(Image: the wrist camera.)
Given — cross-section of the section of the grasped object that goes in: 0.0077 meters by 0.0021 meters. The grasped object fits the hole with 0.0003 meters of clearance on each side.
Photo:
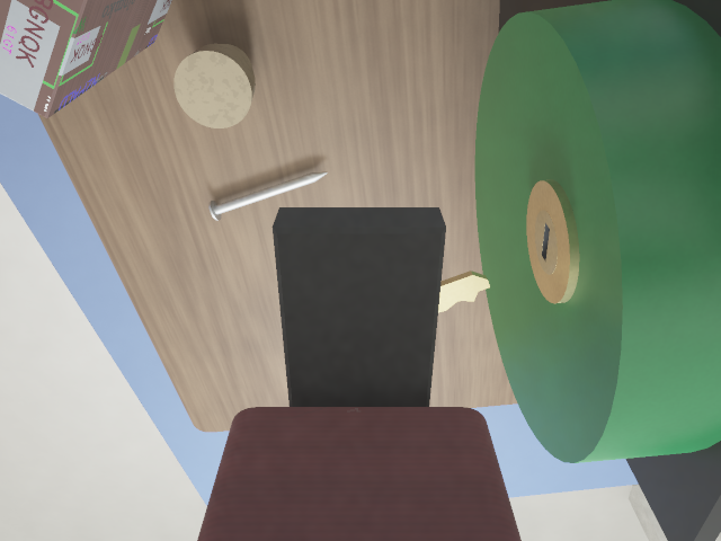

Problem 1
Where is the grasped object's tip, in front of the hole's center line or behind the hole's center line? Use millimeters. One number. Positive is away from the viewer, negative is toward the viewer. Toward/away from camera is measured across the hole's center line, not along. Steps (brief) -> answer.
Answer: Leading end at x=487, y=281, hole at x=545, y=242
Gap along the axis ≈ 9.8 mm
Pushed straight in, it lands at x=528, y=276
Its miss has a component of 21.2 px away from the viewer
Scale that way ≈ 1.37 px/mm
Offset = 21.2 / 1.37 = 15.5 mm
Final answer: +15.5

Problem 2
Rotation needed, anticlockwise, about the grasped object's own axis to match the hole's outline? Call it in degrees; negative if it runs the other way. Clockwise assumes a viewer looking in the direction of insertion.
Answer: -7

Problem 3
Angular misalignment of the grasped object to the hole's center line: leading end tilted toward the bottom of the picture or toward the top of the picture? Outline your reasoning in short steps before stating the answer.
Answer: Leading end at x=487, y=281
10 mm back along its center line: x=448, y=295
If it were straight, that would be at x=446, y=285
The difference has a component of 9.6 px toward the bottom of the picture
At about 4.11 px/mm, that's 9.6 / 4.11 = 2.3 mm
Its tail end leans asin(2.3 / 10) = 13° that way, so its leading end points toward the top of the picture
Final answer: Up

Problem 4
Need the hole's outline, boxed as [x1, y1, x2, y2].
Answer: [541, 222, 550, 262]

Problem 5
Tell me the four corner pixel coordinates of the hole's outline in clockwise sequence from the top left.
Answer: x=545, y=222, x=550, y=229, x=545, y=262, x=541, y=254

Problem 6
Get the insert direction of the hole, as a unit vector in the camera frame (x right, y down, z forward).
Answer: [0.99, -0.11, -0.05]

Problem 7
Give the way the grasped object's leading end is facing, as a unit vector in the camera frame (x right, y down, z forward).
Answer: [0.93, -0.34, -0.15]

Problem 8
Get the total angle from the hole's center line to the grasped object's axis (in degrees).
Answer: 15
